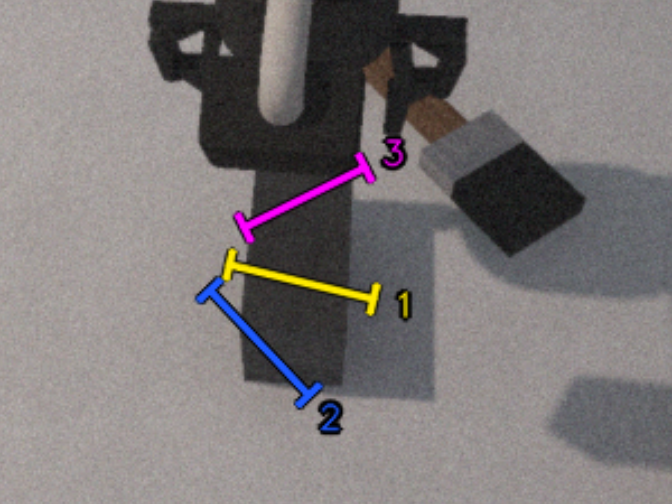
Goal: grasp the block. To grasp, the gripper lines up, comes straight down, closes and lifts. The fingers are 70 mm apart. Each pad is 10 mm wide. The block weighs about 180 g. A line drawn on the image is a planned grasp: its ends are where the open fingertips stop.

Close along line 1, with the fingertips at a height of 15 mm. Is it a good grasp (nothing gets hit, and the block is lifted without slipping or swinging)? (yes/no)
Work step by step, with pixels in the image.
Open fingertips: (229, 264) and (373, 299)
Way in: clear.
The fingers overlap it by 33 mm from their tips.
Width at the pads: 47 mm
Once gripped, the pads press on it about 10° from head-on.
Weight: about 180 g
Center of mass: (299, 269), 2 mm horizontally from the middle of where it's gripped
The pads can hold that.
Answer: yes
